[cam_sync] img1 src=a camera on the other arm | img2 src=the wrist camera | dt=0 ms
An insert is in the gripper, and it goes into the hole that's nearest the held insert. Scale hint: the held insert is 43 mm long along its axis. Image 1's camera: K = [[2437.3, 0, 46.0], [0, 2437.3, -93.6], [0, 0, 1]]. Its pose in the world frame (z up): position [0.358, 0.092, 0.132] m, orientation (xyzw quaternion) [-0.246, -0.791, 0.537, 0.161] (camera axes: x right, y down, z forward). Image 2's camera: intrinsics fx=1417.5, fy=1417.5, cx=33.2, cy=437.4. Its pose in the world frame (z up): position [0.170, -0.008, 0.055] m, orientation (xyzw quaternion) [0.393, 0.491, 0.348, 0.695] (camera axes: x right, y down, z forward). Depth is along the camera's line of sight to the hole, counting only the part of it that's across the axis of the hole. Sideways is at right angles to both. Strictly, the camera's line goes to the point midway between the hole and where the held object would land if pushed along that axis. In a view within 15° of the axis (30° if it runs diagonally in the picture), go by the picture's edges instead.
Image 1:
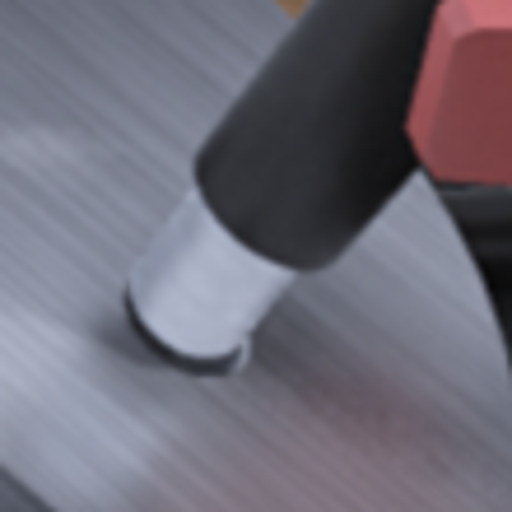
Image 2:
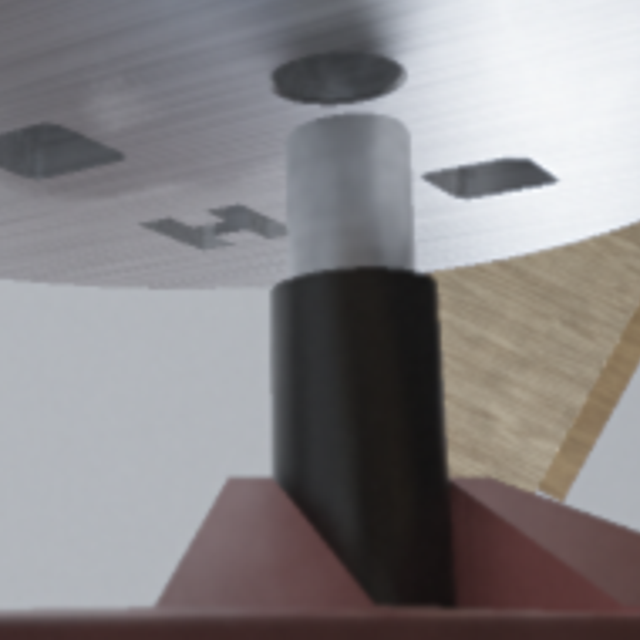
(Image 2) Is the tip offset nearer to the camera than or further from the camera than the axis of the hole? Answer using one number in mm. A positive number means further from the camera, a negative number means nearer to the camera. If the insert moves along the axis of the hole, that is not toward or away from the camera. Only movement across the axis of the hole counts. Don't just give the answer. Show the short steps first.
Image 2: tip at x=346, y=135, hole at x=336, y=80
Image 1: tip at x=184, y=305, hole at x=186, y=321
Let g be the gap along the axis, d the offset away from image 2's camera, and s the offset to the right in image 2
s ≈ 0.7 mm
In image 2 it looks 3.8 mm out along the axis: 0.93 g + 0.37 d = 3.8
In image 1 it looks 0.7 mm out along the axis: 0.77 g - 0.54 d - 0.33 s = 0.7
Solving: g = 3.0 mm, d = 2.6 mm
=> 2.6
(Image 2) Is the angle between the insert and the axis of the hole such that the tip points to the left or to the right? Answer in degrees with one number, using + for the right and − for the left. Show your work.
Tip at x=346, y=135
30 mm back along its center line: x=362, y=564
If it were straight, that would be at x=346, y=564
The difference has a component of 16.4 px to the right
At about 15.32 px/mm, that's 16.4 / 15.32 = 1.1 mm
Its tail end leans asin(1.1 / 30) = 2° that way, so its tip points to the left
=> -2
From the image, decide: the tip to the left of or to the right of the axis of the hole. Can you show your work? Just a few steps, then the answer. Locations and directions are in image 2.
Tip at x=346, y=135, hole at x=336, y=80
Gap along the axis ≈ 3.0 mm
Pushed straight in, it lands at x=346, y=93
Its miss has a component of 10.6 px to the right
Scale that way ≈ 14.76 px/mm
Offset = 10.6 / 14.76 = 0.7 mm
=> right
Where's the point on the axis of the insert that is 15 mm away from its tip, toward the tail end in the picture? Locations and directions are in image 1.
x=302, y=161
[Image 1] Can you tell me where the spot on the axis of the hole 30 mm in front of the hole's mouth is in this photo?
x=415, y=12
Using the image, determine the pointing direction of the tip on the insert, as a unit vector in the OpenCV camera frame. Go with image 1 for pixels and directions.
[-0.46, 0.69, 0.55]
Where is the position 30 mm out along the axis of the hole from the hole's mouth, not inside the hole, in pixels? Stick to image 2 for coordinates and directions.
x=335, y=516
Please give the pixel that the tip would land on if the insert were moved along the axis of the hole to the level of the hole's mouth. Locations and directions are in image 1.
x=162, y=334
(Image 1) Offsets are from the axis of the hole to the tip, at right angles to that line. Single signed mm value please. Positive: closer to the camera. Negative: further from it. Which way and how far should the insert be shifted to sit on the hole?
-2.6
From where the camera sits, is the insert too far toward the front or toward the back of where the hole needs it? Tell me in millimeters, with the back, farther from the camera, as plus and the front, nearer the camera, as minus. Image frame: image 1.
-2.6 mm
